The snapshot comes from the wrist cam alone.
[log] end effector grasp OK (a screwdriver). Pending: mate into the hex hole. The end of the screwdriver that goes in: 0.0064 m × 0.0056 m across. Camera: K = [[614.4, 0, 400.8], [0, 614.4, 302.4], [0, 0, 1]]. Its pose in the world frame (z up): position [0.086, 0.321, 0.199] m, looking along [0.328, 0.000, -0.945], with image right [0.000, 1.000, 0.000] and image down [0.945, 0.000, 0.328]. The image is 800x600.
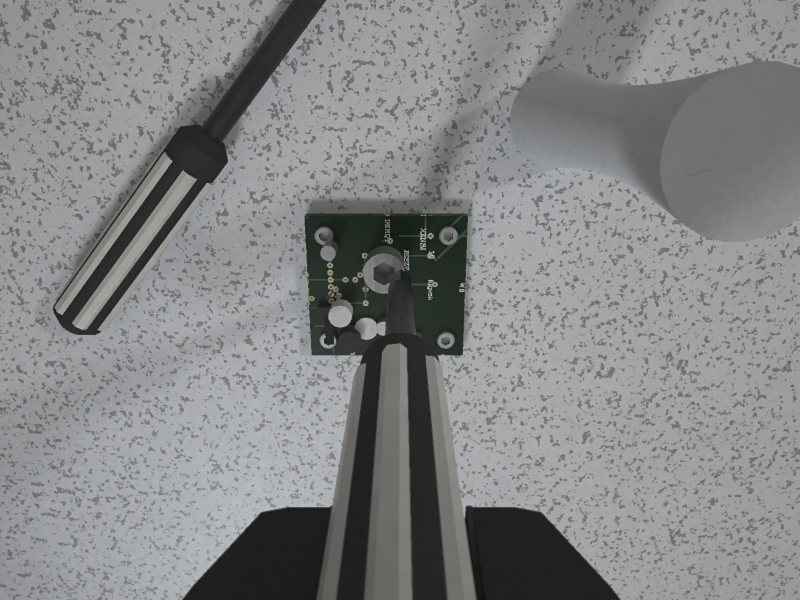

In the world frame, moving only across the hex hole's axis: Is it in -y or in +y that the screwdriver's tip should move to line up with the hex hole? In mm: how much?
4.6 mm -y

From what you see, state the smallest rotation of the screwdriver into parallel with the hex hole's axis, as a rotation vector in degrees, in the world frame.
[0, 0, 0]

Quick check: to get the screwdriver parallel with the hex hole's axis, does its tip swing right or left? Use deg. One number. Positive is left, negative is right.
0

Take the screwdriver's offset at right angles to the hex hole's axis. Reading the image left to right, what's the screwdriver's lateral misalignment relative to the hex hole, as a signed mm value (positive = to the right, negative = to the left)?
+4.6 mm

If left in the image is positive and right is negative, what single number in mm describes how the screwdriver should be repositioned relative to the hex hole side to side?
+4.6 mm

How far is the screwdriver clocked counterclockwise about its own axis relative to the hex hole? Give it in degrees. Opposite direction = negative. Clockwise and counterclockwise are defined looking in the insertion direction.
0

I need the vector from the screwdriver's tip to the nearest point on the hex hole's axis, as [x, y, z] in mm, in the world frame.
[-0.1, -4.6, 0.0]
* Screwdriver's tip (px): (400, 280)
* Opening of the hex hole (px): (383, 273)
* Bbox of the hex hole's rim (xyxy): [373, 262, 394, 284]
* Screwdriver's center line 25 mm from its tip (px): (400, 311)
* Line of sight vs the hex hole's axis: 17 deg
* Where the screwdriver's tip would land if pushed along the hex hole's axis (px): (400, 274)
